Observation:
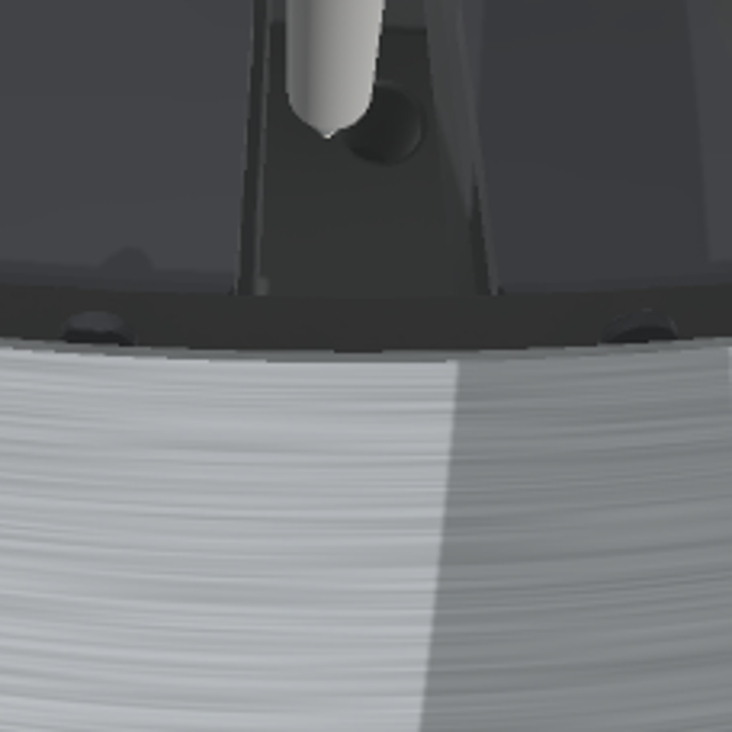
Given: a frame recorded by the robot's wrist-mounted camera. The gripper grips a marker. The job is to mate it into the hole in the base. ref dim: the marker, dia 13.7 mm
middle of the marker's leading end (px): [327, 134]
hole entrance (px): [381, 122]
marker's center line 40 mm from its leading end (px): [333, 38]
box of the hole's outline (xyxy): [340, 85, 422, 160]
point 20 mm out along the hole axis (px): [397, 79]
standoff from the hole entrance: 1 mm
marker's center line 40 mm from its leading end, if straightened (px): [353, 41]
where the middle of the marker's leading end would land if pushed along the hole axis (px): [326, 136]
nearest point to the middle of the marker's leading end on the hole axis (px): [382, 120]
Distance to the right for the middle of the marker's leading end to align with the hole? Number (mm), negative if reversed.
9
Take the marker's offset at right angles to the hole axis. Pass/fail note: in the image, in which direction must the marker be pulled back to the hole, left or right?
Right
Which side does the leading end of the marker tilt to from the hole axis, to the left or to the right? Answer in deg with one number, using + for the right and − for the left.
4
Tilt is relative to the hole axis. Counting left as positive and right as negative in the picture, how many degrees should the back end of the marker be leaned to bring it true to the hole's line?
-4°
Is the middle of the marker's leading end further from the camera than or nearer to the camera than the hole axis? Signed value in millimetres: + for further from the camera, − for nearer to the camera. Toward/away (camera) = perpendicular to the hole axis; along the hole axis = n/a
-6
